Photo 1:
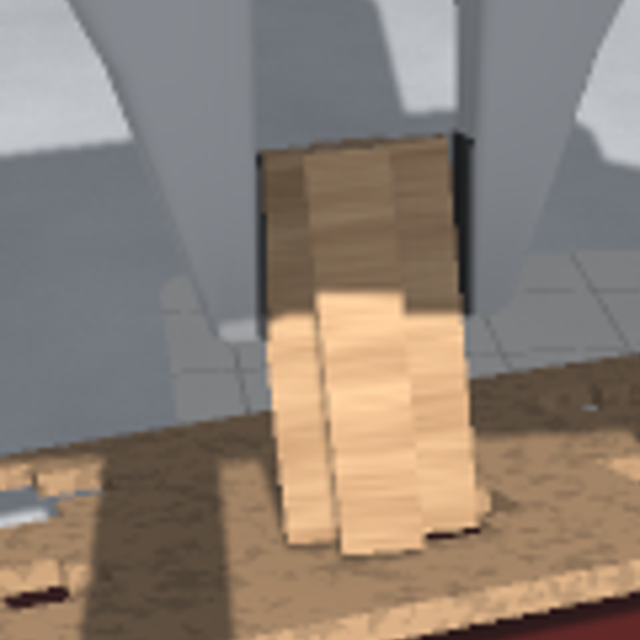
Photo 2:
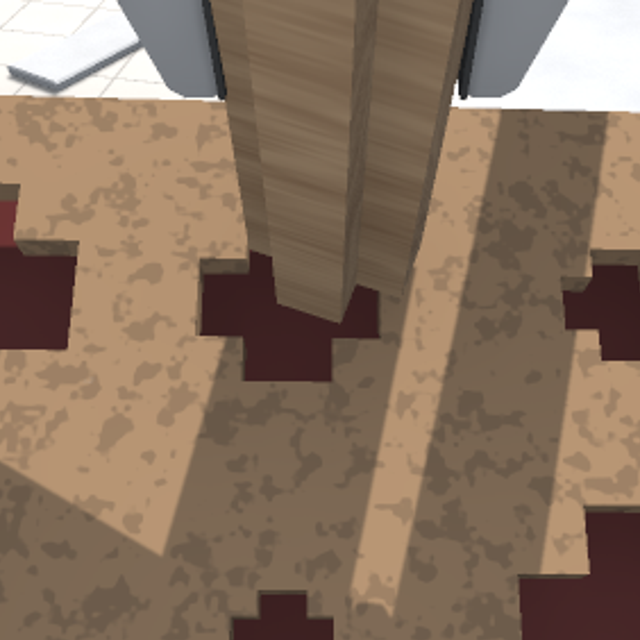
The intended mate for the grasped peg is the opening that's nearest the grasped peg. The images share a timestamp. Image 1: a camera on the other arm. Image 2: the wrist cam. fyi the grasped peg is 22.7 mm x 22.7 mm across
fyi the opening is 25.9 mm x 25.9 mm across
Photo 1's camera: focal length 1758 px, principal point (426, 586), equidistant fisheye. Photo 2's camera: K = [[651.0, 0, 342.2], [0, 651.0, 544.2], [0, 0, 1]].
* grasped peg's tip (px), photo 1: (382, 525)
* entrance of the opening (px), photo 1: (413, 514)
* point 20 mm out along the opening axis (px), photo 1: (399, 358)
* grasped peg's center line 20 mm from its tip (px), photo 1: (367, 363)
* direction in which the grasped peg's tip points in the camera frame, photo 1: [0.08, 0.95, 0.31]
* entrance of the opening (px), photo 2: (289, 297)
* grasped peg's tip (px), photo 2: (335, 246)
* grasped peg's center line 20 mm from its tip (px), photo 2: (339, 126)
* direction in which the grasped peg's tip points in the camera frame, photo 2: [-0.03, 0.23, 0.97]
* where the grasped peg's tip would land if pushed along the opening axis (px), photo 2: (335, 253)
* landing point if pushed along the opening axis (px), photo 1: (383, 536)
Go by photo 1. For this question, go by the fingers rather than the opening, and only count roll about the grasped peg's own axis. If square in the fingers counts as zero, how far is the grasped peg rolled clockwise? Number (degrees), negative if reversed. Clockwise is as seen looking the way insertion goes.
19
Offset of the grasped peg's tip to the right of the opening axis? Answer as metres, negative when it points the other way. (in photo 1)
-0.0039
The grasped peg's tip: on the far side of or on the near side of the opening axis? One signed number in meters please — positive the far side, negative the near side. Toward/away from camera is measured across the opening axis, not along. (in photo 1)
-0.0091
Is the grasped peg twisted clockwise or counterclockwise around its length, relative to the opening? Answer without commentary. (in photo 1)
clockwise
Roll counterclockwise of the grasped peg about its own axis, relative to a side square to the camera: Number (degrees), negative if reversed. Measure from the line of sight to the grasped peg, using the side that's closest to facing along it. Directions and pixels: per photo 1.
-1
